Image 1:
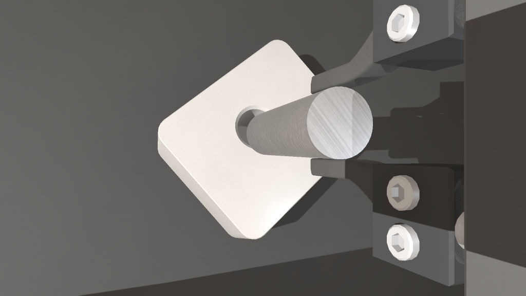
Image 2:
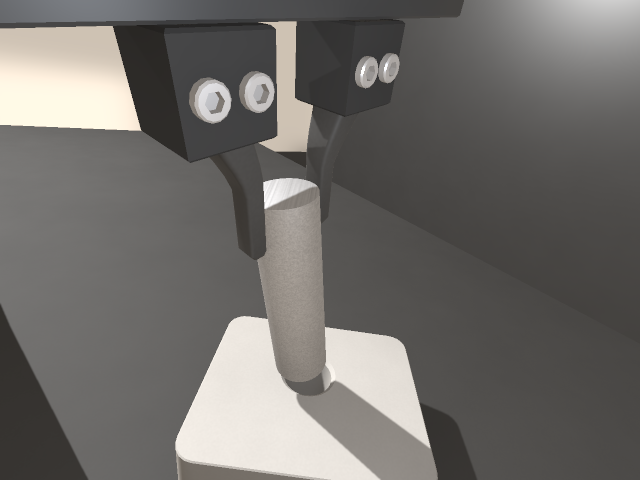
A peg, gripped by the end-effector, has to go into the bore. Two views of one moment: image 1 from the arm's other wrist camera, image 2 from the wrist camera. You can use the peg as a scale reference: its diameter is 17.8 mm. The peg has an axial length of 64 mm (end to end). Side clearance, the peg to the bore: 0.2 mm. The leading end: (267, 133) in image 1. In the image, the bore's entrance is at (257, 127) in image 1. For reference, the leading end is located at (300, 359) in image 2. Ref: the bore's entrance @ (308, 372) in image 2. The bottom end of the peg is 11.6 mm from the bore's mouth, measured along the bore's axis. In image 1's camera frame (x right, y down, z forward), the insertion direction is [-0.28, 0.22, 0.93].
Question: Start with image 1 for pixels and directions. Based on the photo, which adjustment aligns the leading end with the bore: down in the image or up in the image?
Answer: up
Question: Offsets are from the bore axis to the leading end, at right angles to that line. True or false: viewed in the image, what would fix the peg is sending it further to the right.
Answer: False
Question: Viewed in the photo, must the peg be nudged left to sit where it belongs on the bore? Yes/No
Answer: Yes
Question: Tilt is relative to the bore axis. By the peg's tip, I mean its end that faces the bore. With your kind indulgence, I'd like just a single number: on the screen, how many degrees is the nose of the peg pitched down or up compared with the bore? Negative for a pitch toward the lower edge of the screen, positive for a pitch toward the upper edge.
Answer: +13°
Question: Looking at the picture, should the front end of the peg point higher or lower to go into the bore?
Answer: lower
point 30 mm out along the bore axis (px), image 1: (279, 104)
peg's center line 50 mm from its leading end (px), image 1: (316, 126)
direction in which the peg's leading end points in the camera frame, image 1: [-0.27, 0.00, 0.96]
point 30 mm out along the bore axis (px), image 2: (318, 309)
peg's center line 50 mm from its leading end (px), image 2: (288, 241)
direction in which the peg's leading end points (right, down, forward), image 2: [0.03, 0.83, 0.55]
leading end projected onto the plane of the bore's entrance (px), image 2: (297, 382)
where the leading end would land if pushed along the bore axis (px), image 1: (259, 140)
